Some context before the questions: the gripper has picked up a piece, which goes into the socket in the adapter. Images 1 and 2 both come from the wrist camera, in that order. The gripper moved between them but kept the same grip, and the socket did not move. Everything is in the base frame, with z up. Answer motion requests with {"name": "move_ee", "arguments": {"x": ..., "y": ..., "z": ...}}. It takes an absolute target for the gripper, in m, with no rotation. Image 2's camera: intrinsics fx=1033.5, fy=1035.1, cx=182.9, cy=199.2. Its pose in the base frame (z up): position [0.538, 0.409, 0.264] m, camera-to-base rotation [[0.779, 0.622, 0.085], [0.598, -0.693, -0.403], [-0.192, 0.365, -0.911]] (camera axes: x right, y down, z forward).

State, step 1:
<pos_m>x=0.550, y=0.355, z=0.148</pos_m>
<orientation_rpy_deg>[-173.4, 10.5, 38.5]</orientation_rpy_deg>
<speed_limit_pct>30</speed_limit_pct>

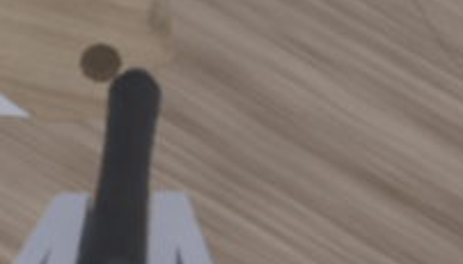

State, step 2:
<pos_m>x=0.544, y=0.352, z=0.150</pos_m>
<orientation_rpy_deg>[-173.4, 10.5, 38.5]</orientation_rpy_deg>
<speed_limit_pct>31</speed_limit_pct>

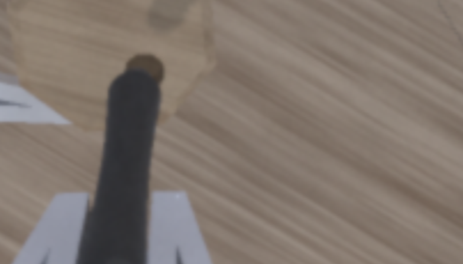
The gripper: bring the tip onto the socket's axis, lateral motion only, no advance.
{"name": "move_ee", "arguments": {"x": 0.546, "y": 0.352, "z": 0.149}}
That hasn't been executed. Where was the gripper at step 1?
x=0.550, y=0.355, z=0.148
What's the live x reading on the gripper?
0.544
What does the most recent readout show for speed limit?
31%
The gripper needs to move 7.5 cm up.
{"name": "move_ee", "arguments": {"x": 0.544, "y": 0.352, "z": 0.225}}
